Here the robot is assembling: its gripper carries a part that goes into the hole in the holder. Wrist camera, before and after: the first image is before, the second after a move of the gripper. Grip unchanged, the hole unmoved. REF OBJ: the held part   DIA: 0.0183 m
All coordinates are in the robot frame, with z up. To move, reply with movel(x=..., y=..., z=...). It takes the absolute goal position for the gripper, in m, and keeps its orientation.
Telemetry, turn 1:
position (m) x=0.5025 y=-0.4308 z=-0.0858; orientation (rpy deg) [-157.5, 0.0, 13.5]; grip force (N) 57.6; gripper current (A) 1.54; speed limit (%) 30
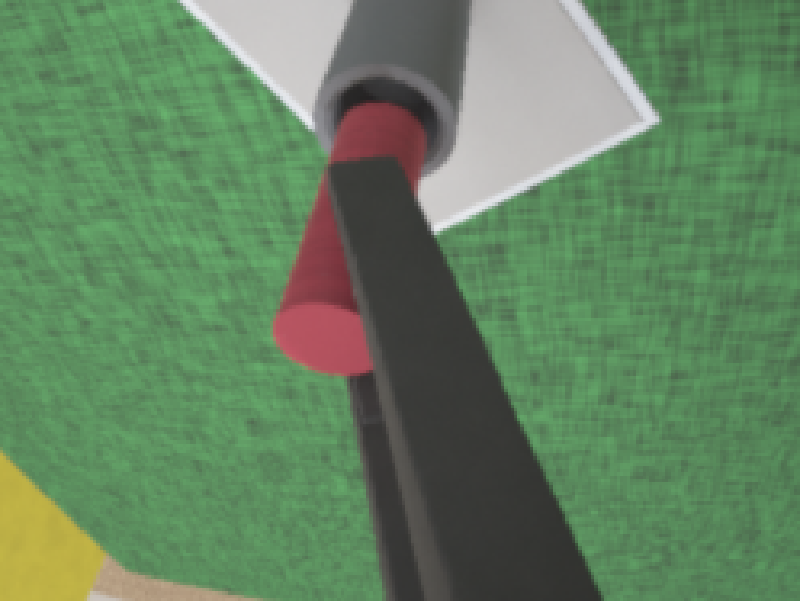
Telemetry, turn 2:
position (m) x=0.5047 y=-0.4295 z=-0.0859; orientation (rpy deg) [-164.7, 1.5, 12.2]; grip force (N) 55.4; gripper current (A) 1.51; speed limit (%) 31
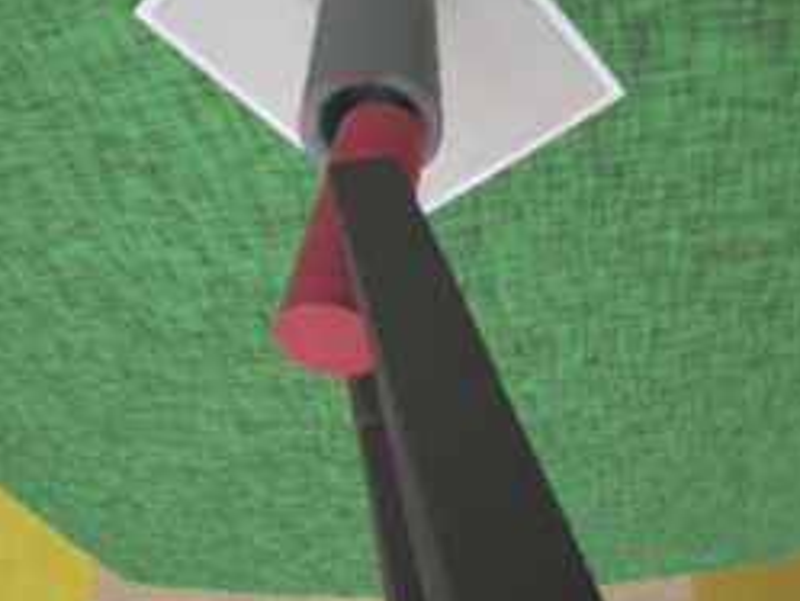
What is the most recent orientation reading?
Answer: [-164.7, 1.5, 12.2]
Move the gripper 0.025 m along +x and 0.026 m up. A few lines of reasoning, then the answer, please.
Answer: Now at x=0.5047 y=-0.4295 z=-0.0859
Move by x=0.0250 y=0.0000 z=0.0260
x: 0.5047 + 0.0250 = 0.5297
y: -0.4295 + 0.0000 = -0.4295
z: -0.0859 + 0.0260 = -0.0599
=> movel(x=0.5297, y=-0.4295, z=-0.0599)
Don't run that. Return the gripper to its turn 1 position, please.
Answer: movel(x=0.5025, y=-0.4308, z=-0.0858)
